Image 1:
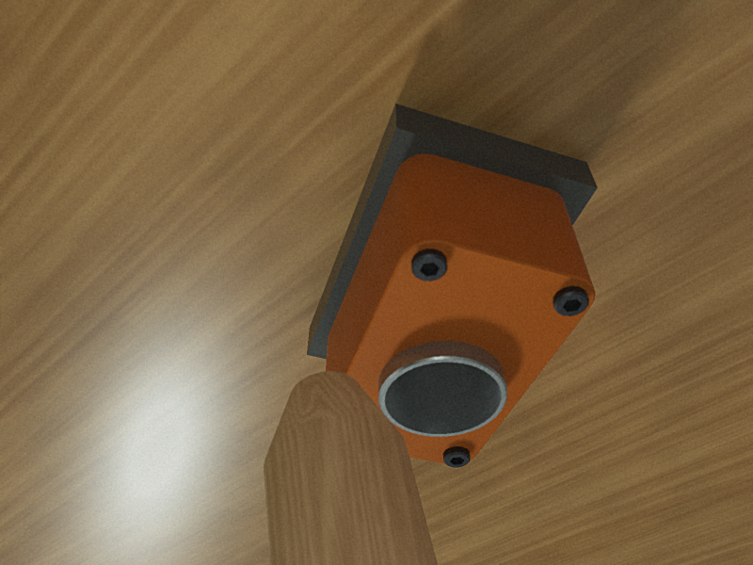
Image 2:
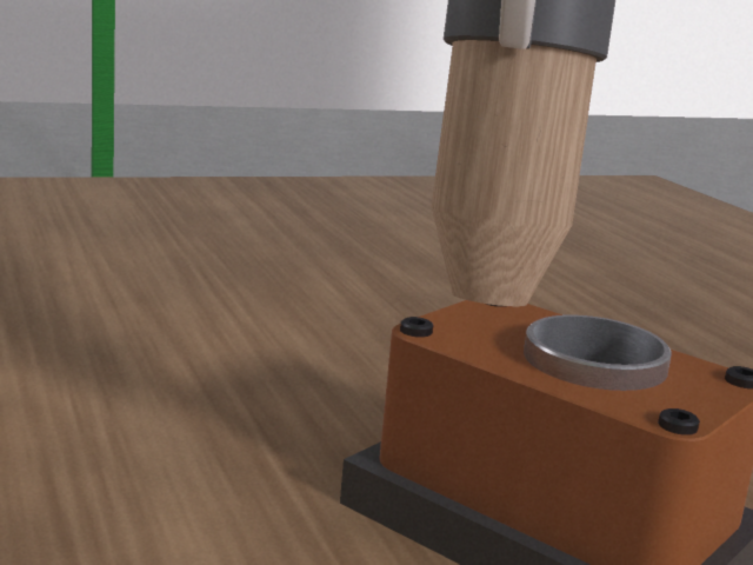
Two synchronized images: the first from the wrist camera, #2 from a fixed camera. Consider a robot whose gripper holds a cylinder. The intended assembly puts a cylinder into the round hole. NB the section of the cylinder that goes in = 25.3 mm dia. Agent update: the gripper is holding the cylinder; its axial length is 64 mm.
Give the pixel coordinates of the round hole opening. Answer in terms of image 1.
(442, 400)
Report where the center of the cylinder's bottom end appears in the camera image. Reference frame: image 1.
(325, 395)
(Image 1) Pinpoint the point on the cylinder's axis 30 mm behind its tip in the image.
(349, 539)
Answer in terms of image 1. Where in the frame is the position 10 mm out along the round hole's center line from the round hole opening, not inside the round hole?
(446, 438)
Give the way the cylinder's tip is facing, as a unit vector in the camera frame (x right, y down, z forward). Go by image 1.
[-0.18, -0.64, 0.74]
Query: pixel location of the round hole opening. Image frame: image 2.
(598, 339)
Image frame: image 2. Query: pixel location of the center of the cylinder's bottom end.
(489, 299)
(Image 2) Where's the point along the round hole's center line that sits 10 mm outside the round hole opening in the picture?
(606, 292)
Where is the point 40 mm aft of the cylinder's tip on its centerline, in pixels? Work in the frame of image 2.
(520, 76)
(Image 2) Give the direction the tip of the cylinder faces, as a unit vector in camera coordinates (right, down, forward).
[-0.12, 0.98, 0.13]
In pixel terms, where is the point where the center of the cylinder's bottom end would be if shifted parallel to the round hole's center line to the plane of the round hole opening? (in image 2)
(481, 361)
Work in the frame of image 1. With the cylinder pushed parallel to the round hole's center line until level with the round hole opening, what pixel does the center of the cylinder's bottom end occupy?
(328, 347)
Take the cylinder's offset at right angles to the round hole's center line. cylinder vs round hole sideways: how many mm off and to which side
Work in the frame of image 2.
21.3 mm, left
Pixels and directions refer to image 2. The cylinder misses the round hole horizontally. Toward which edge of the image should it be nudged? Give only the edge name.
right
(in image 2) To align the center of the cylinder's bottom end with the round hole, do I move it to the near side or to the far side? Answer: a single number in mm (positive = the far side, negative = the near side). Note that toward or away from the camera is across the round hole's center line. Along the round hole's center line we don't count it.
21.4
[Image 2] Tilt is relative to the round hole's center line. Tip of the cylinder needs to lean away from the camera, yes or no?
Yes
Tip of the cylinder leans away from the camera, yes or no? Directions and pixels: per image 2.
No
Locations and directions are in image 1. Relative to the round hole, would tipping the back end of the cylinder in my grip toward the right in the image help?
No
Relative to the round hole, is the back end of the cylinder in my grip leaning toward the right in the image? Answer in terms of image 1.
Yes
